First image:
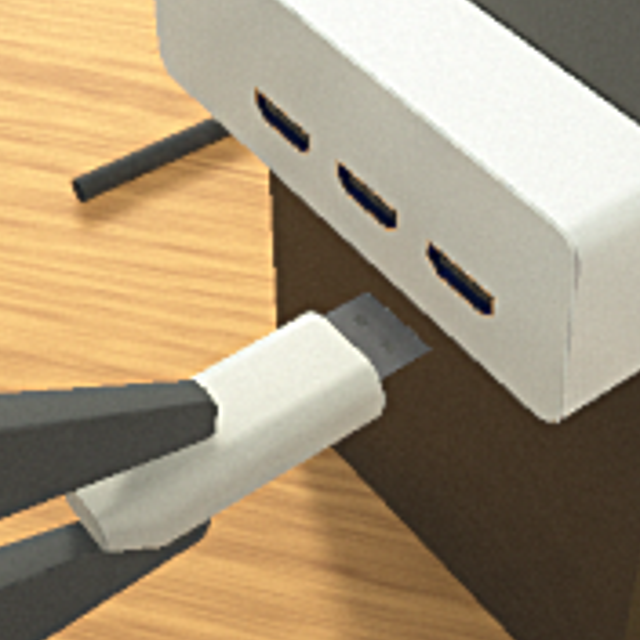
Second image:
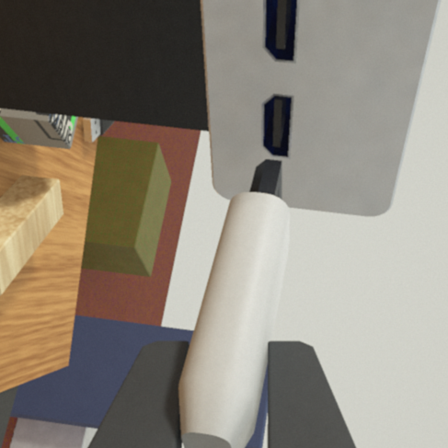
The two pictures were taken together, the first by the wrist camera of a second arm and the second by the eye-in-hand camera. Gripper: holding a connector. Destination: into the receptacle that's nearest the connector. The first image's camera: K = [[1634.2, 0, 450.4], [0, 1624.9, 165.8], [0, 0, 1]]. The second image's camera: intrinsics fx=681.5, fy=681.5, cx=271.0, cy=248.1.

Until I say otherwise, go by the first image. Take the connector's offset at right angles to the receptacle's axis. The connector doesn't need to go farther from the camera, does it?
Yes, it does.
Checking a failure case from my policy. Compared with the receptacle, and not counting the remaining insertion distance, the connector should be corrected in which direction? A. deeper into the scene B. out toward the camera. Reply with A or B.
A
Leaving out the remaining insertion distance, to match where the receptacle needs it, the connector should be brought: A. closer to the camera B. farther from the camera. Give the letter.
B
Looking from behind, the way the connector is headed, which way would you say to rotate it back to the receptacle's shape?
Clockwise.
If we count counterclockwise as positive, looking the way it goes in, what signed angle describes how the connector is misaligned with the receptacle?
1.7°
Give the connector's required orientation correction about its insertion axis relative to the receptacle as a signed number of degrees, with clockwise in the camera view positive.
1.7°
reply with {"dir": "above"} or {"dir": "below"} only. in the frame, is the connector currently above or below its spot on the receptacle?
{"dir": "below"}
